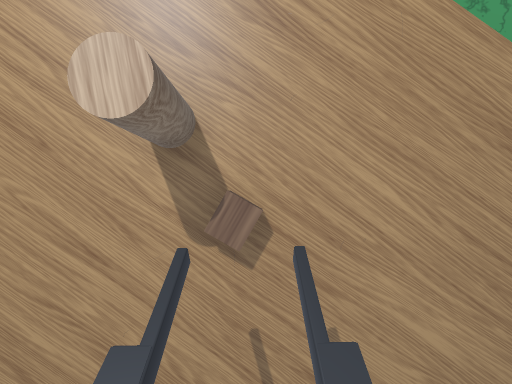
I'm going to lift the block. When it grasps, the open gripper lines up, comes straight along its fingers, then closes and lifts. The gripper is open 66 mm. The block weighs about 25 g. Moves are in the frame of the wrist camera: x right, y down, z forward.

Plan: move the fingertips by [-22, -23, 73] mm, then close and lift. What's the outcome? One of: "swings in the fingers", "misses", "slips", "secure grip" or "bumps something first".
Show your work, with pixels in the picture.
Open fingertips: [187, 210] and [258, 209]
Their height above the table: 22 mm
Way in: a finger hits the block at [258, 217].
Answer: bumps something first

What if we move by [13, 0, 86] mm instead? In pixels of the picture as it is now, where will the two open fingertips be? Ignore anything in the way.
[226, 232] and [293, 231]

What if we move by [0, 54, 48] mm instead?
[205, 304] and [284, 303]

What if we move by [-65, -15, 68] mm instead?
[138, 219] and [210, 218]

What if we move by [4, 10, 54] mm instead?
[211, 250] and [288, 249]
